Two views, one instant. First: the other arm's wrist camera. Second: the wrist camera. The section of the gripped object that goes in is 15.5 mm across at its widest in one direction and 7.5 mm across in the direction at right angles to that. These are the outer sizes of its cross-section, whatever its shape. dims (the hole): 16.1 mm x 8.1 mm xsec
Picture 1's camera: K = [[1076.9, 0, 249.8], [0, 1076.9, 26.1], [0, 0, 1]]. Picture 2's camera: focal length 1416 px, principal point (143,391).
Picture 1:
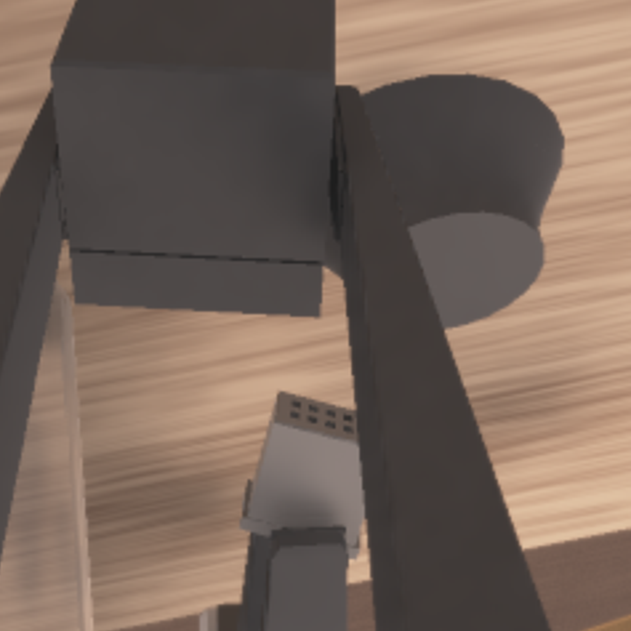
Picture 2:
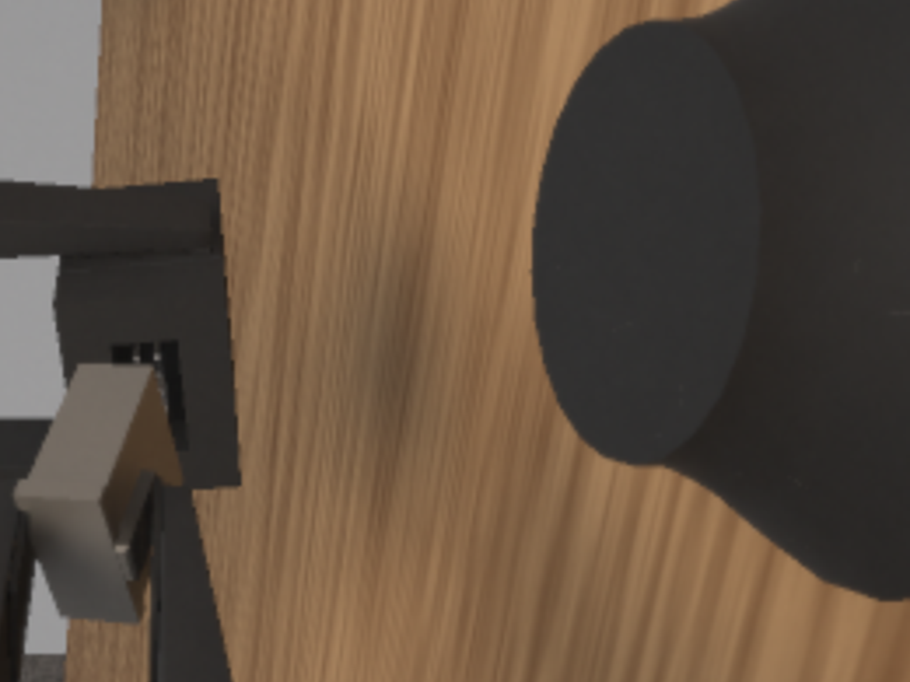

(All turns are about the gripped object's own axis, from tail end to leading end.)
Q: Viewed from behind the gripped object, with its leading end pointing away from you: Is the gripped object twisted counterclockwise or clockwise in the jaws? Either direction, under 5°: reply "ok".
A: Counterclockwise
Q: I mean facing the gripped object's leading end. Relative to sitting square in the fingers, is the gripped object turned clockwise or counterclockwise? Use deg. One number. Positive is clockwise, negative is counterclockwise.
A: +14
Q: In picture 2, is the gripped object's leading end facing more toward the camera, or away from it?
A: Away
